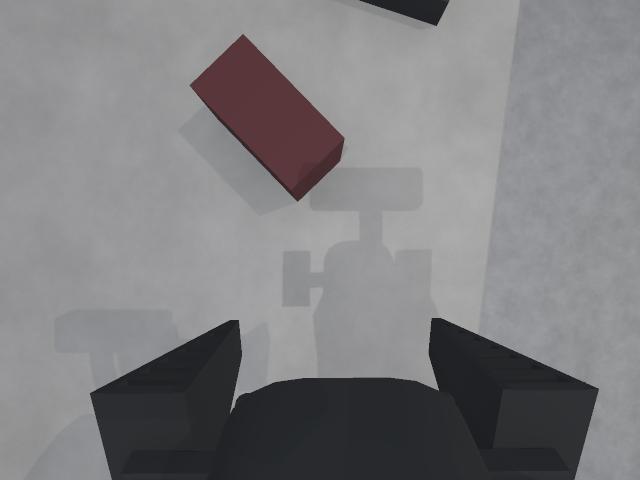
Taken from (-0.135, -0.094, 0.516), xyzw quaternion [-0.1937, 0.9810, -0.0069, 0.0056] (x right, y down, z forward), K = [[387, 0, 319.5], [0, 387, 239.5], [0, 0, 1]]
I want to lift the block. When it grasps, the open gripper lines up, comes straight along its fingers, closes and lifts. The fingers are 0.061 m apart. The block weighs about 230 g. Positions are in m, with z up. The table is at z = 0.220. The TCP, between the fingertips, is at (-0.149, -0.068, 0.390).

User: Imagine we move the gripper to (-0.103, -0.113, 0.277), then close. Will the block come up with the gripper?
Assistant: No

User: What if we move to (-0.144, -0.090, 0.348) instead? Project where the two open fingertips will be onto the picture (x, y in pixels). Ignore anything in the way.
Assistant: (269, 263) and (410, 261)

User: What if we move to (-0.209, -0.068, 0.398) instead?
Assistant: (417, 419) and (620, 417)
